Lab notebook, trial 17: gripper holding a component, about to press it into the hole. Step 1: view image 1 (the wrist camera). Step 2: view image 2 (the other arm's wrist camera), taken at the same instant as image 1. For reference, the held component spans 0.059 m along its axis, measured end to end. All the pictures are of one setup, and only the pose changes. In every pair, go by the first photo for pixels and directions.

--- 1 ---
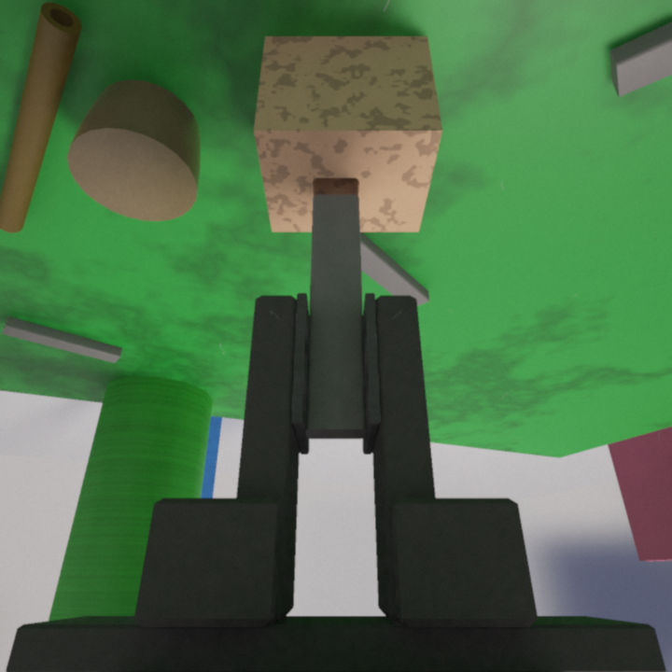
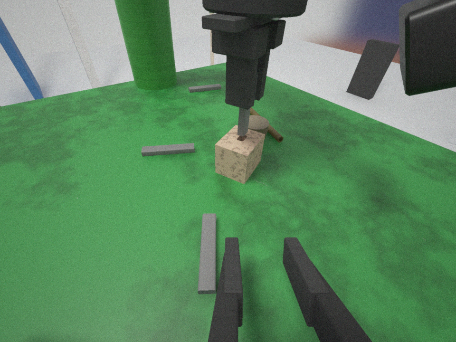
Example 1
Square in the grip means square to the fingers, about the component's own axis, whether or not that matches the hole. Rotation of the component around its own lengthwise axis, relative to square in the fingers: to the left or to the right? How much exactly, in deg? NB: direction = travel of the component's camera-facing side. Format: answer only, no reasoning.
0 degrees

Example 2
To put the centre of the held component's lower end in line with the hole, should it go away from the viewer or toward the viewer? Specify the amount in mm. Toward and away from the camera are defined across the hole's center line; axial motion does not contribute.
0 mm

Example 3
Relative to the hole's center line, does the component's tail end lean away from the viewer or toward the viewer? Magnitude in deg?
0 degrees
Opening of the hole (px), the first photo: (336, 188)
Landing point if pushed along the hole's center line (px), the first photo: (336, 188)

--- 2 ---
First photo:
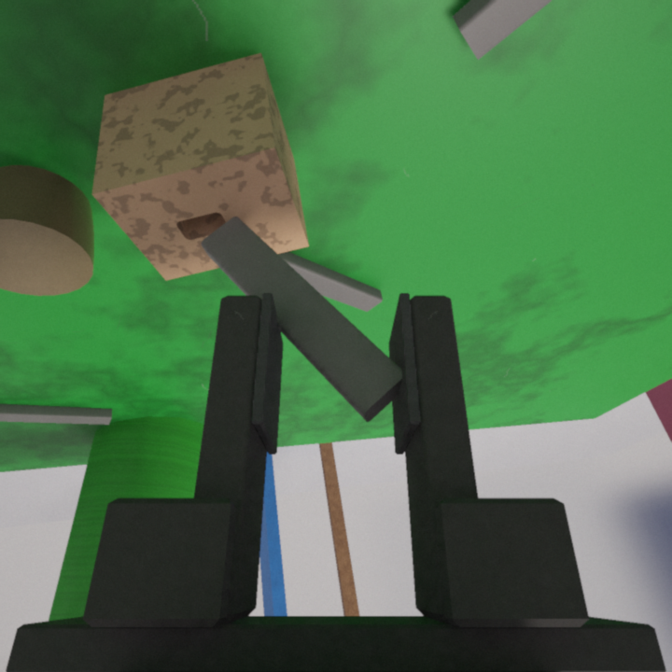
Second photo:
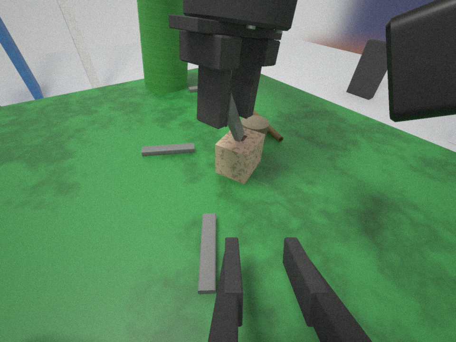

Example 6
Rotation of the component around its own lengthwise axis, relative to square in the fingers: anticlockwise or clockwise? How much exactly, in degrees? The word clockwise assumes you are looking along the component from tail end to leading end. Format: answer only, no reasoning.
Anticlockwise, 12 degrees

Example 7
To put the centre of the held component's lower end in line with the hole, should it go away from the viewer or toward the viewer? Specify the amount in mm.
Away, 1 mm

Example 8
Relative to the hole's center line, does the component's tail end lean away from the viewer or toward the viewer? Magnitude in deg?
Toward, 11 degrees
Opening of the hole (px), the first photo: (203, 226)
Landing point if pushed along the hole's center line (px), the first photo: (222, 224)

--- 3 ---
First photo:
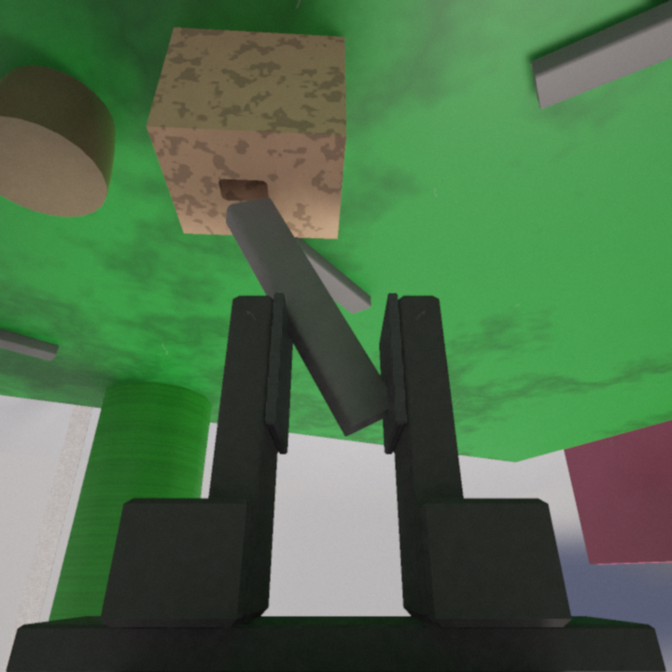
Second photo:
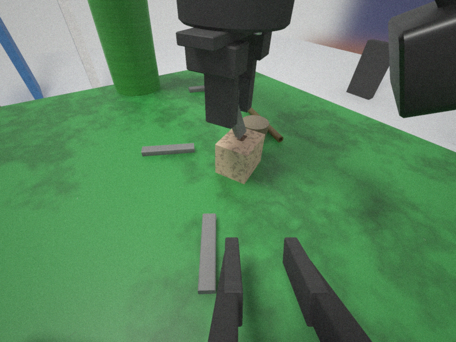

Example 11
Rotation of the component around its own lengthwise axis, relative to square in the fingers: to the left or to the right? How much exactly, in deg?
Right, 17 degrees

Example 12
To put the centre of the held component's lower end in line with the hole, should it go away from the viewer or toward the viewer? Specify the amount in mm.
Toward, 1 mm
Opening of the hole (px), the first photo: (244, 190)
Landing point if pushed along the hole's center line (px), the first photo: (250, 194)

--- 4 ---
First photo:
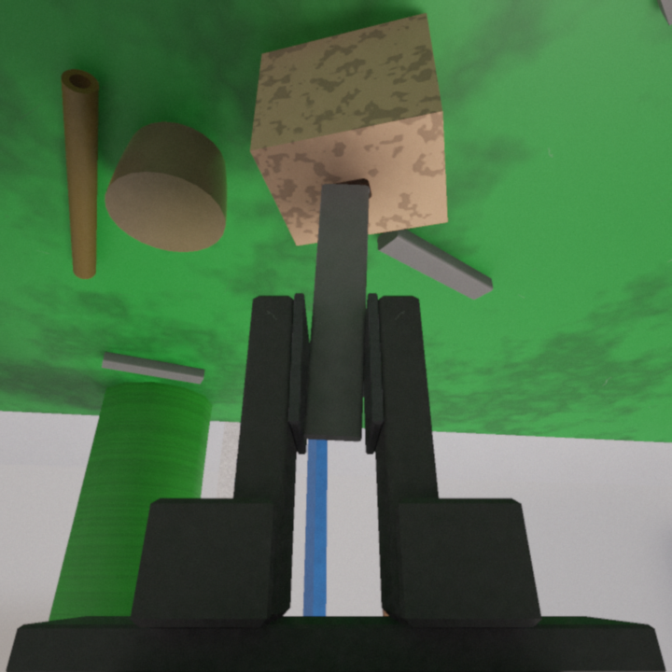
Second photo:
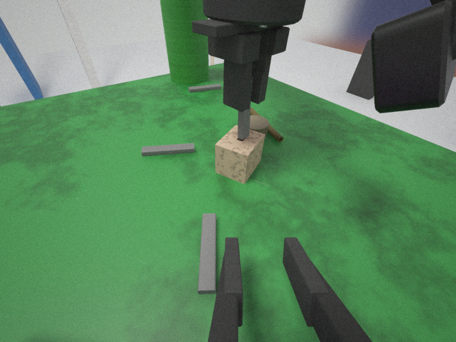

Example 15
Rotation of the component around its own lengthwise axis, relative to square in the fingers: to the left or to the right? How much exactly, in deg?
0 degrees

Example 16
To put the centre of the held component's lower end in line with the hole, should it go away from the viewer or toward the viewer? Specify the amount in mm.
Away, 1 mm

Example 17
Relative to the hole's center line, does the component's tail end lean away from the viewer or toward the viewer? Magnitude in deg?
Away, 7 degrees
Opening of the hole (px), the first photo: (347, 192)
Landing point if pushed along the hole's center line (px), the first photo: (345, 188)

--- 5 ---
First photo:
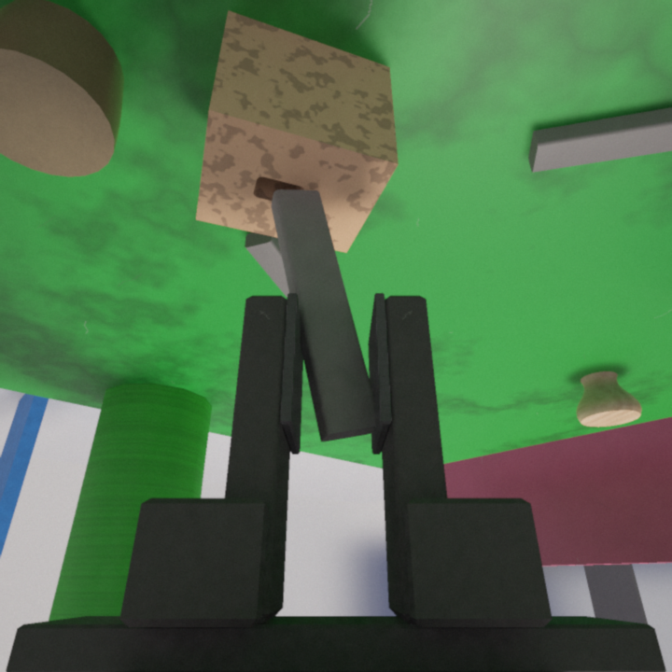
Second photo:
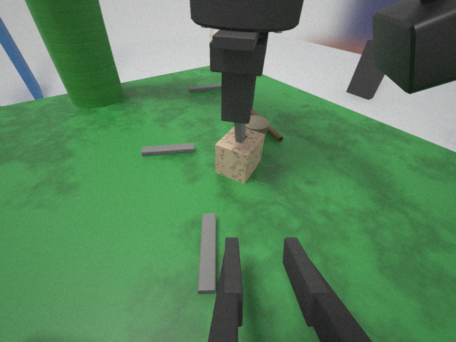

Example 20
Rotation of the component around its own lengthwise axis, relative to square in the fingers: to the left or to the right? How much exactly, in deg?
Right, 16 degrees

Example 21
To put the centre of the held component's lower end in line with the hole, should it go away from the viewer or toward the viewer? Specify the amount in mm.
0 mm

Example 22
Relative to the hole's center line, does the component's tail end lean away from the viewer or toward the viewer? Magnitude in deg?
Away, 3 degrees
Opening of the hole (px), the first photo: (278, 192)
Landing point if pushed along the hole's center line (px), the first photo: (295, 195)

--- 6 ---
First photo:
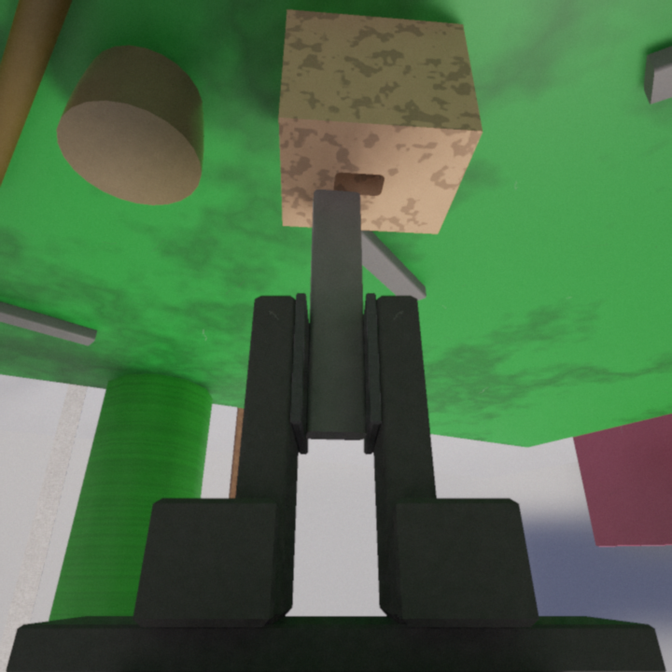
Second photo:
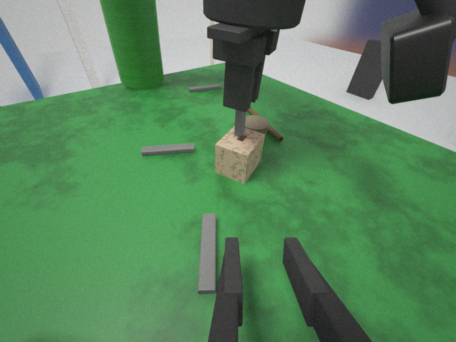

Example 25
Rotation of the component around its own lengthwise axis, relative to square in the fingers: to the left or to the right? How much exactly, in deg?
Right, 6 degrees

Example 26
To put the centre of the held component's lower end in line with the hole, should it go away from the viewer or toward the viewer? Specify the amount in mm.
Toward, 5 mm

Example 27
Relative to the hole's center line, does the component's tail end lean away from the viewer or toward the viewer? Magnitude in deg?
0 degrees
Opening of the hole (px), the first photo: (358, 184)
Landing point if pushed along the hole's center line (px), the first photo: (336, 199)
